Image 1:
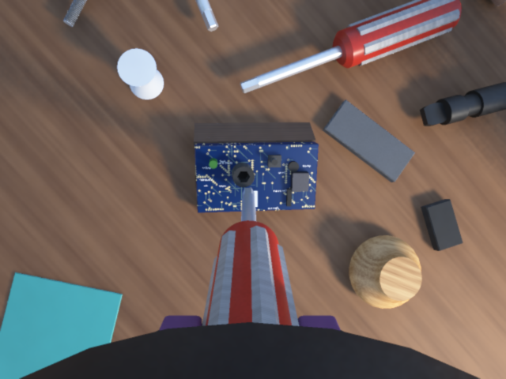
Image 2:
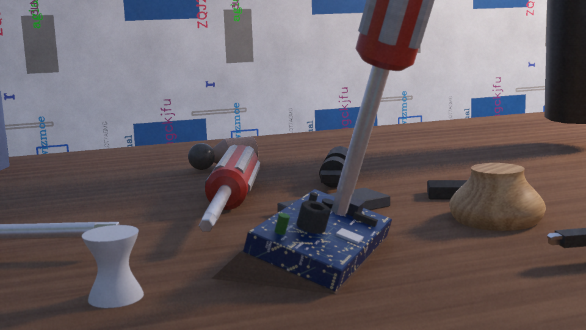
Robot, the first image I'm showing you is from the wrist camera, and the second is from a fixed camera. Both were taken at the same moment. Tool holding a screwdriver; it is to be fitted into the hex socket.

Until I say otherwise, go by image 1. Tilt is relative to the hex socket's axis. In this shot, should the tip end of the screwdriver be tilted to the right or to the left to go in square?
It should be tilted to the left.

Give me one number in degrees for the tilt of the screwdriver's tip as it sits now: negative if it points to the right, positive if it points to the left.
-5.3°

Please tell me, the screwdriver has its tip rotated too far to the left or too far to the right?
Too far to the right.

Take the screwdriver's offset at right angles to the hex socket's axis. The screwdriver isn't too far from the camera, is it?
Yes, it is.

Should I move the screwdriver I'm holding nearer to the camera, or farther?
I should move it nearer.
